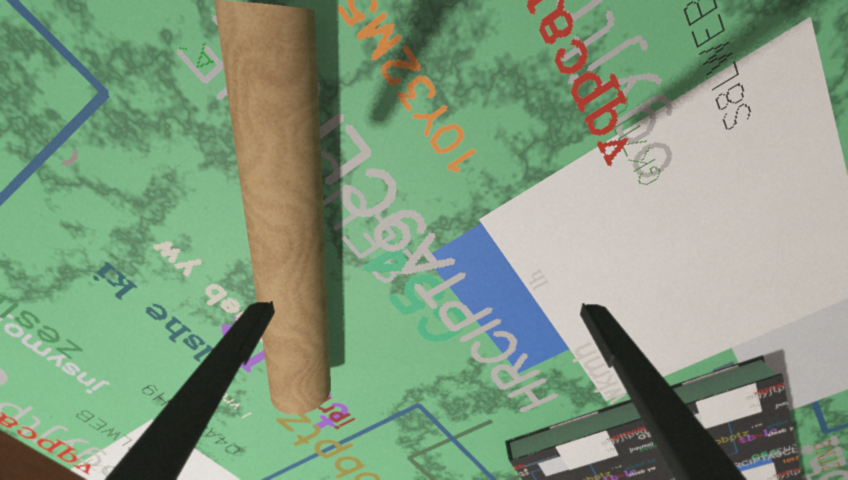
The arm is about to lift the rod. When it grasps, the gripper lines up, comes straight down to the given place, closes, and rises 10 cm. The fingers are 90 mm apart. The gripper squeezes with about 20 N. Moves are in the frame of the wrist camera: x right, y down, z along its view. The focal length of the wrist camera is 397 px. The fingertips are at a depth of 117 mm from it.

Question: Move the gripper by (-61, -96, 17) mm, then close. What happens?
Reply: It's held firmly, and lifts cleanly.

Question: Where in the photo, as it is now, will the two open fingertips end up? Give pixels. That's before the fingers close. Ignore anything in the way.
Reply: (110, 11) and (377, 12)

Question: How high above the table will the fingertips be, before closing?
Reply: 18 mm
